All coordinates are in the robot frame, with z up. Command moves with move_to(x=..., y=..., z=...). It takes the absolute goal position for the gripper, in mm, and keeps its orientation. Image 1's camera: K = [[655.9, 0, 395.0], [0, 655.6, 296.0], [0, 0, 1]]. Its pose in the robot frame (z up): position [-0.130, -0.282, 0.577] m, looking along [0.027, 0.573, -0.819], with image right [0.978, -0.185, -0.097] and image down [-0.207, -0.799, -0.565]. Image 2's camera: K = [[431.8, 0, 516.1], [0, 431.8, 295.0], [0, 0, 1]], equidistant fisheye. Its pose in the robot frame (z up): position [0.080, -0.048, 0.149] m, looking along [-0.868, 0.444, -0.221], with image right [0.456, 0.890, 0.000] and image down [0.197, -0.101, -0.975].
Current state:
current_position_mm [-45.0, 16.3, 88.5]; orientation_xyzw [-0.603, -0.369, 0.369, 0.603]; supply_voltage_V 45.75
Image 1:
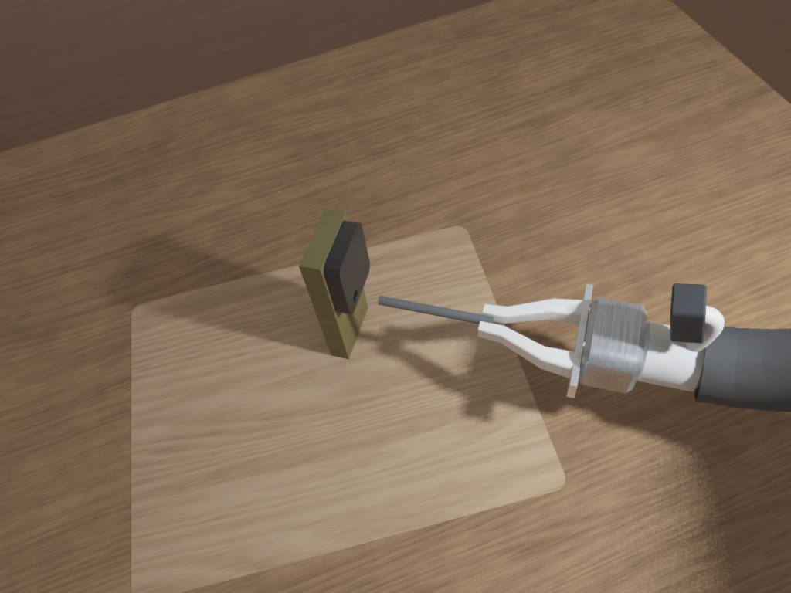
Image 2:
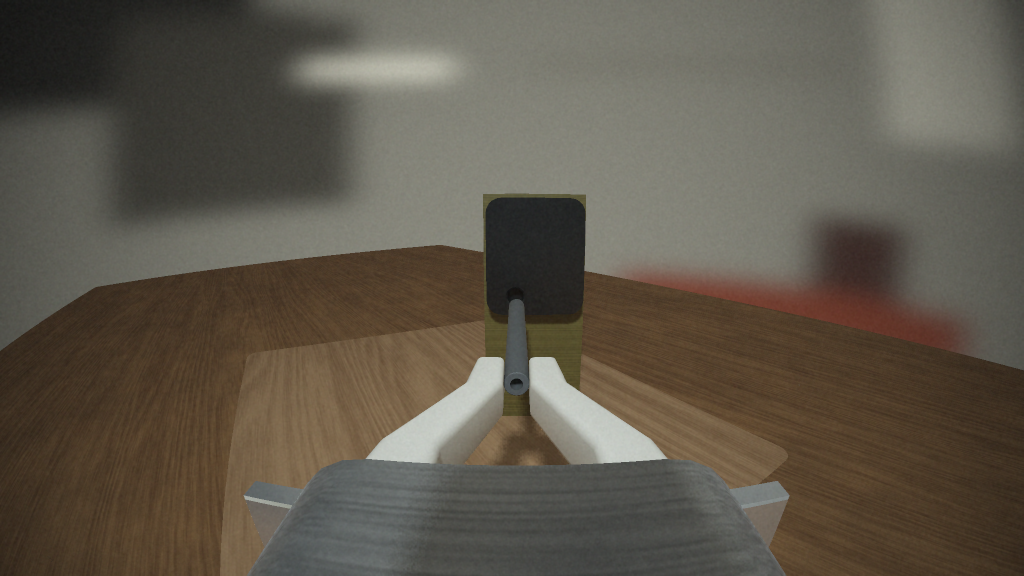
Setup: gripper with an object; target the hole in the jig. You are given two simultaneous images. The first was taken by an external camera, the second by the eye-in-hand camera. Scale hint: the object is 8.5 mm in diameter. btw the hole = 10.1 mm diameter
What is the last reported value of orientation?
[-0.603, -0.369, 0.369, 0.603]
